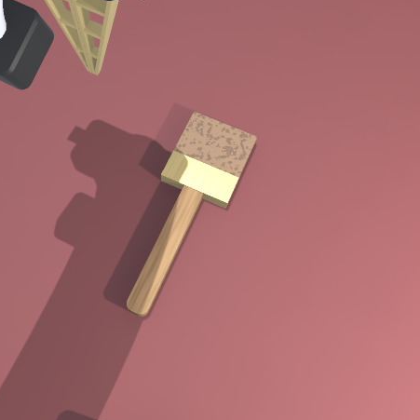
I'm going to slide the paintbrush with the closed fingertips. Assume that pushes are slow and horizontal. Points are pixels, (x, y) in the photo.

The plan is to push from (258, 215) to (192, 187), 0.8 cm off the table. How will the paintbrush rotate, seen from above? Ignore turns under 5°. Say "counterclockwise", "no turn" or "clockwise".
no turn
